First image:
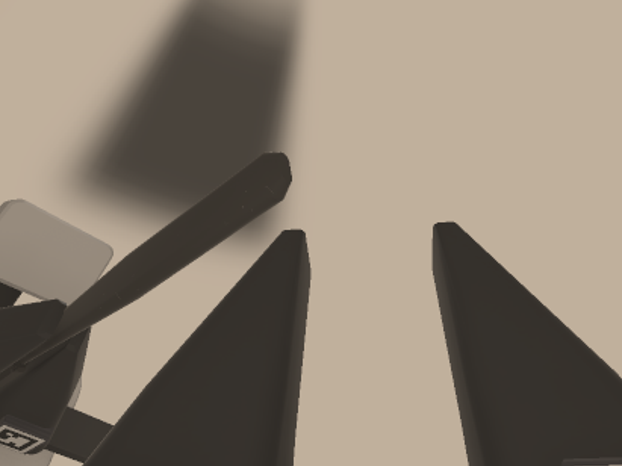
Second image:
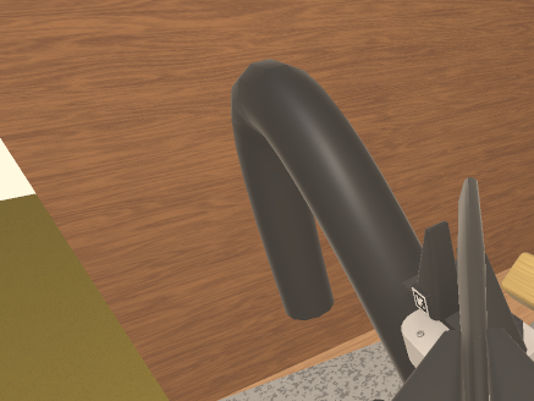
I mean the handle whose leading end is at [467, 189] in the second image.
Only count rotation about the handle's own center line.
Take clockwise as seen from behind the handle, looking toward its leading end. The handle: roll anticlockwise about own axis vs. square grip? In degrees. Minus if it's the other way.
-18
